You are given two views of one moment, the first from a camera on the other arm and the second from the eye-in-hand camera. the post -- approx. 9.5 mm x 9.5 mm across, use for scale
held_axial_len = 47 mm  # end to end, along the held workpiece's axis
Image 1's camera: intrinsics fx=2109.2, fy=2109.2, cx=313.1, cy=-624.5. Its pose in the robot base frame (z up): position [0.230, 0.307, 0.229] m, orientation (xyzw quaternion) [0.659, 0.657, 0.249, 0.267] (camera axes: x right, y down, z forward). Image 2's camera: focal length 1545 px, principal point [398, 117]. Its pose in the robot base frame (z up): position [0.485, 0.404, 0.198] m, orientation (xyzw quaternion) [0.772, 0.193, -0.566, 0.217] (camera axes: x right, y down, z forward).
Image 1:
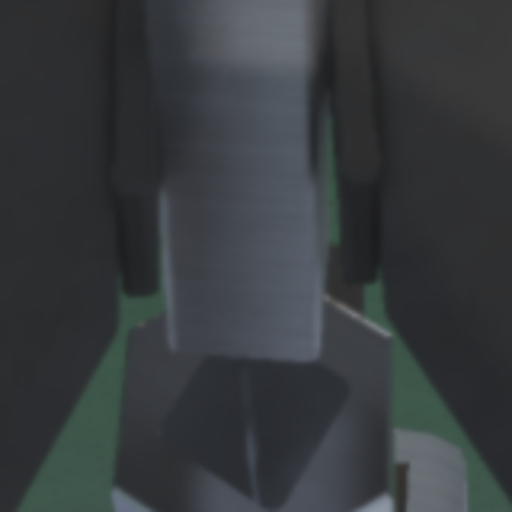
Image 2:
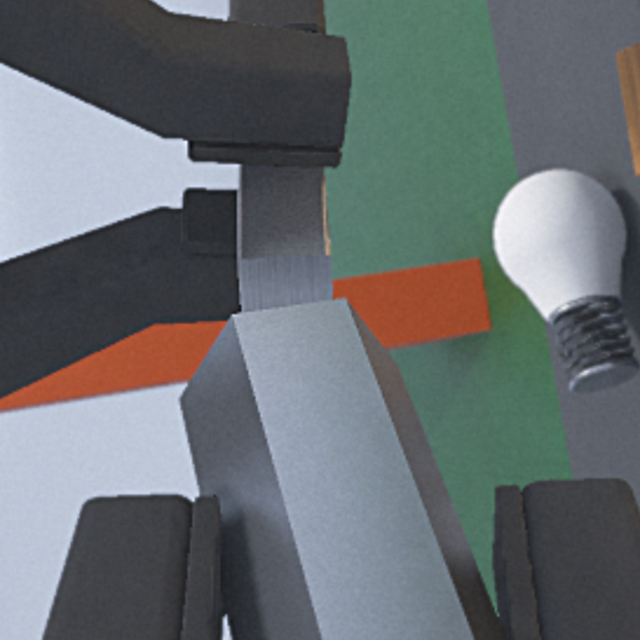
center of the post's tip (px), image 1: [250, 290]
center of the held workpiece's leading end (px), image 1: [255, 410]
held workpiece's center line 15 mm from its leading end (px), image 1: [265, 498]
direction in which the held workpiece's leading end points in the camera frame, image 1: [-0.03, -0.75, -0.66]
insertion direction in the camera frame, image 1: [-0.01, -0.86, -0.51]
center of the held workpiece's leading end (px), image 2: [289, 378]
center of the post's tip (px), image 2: [286, 292]
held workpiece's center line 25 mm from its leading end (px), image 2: [350, 579]
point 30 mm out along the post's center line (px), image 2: [293, 517]
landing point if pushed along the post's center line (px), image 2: [286, 292]
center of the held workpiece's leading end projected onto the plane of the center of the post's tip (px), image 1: [250, 290]
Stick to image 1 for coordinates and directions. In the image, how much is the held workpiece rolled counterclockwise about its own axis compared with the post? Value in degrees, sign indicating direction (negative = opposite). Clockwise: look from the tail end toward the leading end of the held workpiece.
27.4
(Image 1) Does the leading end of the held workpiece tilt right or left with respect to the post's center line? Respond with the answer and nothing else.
left
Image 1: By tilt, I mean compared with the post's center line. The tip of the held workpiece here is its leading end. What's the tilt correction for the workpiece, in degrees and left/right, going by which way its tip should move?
2.1° right
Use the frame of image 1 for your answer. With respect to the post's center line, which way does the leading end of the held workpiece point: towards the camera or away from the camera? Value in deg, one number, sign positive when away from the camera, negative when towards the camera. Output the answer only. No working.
-10.3
